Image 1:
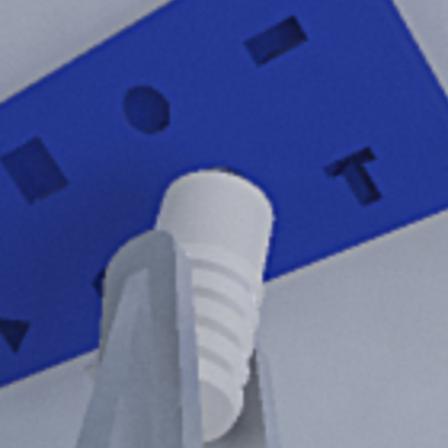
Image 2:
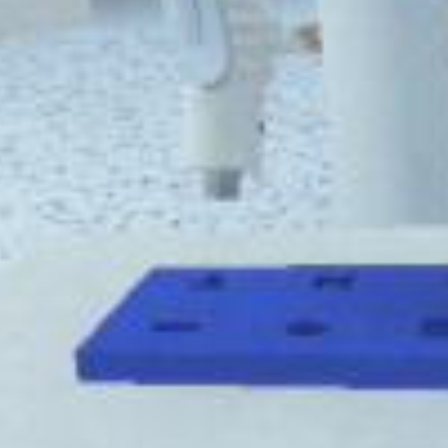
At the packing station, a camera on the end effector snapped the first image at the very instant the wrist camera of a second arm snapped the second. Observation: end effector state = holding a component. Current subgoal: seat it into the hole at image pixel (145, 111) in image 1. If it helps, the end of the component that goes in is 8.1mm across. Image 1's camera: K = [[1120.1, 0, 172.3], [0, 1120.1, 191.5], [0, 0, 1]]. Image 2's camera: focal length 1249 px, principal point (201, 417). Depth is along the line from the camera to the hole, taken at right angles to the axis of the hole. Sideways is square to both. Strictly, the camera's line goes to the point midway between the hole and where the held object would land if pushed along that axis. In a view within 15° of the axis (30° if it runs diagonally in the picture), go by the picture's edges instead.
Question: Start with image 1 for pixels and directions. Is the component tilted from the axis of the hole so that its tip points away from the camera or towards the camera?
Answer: towards
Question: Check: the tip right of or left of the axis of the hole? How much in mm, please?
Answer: 17.9 mm right
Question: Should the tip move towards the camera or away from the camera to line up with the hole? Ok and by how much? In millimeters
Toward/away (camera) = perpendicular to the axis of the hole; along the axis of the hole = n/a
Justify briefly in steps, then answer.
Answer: Image 1: tip at (224, 184), hole at (145, 111)
Image 2: tip at (221, 199), hole at (308, 327)
Let g be the gap along the axis, d the offset away from image 1's camera, and s the offset to the right in image 1
s ≈ 17.9 mm
In image 1 it looks -1.1 mm out along the axis: 0.54 g + 0.84 d - 0.07 s = -1.1
In image 2 it looks 28.4 mm out along the axis: 0.93 g + 0.03 d + 0.37 s = 28.4
Solving: g = 23.9 mm, d = -15.2 mm
So: 15.2 mm away
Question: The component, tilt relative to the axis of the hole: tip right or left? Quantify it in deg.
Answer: 18° left
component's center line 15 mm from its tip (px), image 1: (207, 255)
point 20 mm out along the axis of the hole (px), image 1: (98, 155)
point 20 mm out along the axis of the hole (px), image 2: (301, 234)
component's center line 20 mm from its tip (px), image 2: (223, 103)
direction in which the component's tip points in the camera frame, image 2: [-0.03, 0.99, 0.13]
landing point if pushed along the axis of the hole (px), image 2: (231, 305)
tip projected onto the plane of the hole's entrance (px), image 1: (270, 125)
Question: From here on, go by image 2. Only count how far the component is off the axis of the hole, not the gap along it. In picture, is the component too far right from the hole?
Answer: No
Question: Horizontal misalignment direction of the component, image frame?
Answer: left
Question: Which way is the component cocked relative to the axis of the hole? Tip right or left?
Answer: left
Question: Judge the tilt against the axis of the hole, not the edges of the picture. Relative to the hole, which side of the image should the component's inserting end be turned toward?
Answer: Right
